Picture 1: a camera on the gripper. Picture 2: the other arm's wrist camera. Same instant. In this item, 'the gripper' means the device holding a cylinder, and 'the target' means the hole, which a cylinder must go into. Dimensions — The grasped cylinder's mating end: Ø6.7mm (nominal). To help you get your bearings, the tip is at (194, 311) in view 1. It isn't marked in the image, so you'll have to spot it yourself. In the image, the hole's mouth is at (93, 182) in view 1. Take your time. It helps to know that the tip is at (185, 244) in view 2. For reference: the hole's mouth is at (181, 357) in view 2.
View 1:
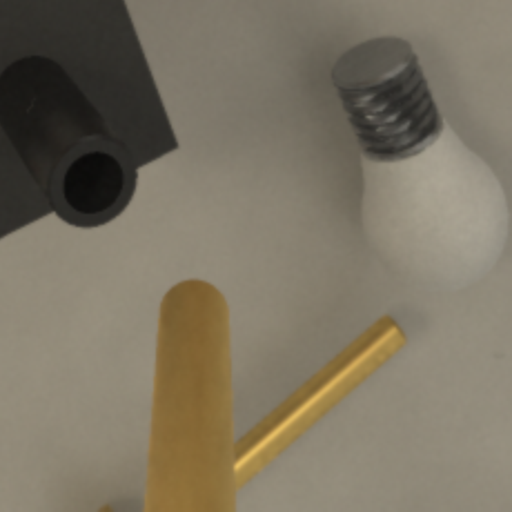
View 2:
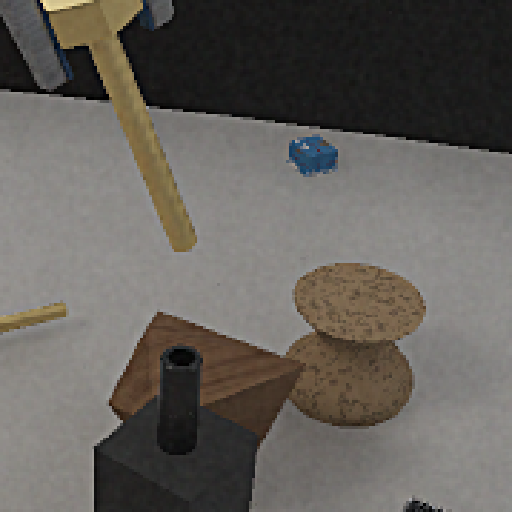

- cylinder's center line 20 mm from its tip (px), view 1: (192, 413)
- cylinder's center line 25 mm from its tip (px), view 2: (153, 165)
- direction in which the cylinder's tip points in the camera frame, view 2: [0.32, 0.75, 0.58]
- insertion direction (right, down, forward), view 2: [-0.02, 0.86, 0.51]
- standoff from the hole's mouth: 34.3 mm
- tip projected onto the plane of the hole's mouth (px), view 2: (179, 355)
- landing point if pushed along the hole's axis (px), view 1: (94, 173)

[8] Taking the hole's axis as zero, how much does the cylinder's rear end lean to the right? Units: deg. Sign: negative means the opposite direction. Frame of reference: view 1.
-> -20

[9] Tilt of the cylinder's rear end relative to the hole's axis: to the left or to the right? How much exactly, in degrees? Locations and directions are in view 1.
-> 20° left

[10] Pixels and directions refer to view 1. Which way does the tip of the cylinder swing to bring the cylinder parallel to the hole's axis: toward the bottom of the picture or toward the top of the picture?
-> up

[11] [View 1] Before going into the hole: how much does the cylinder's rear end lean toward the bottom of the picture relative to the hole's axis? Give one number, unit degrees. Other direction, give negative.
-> -4

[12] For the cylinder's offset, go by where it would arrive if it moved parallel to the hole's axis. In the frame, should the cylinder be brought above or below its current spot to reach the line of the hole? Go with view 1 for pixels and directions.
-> Below

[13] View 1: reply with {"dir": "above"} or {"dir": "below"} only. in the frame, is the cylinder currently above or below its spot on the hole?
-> {"dir": "above"}
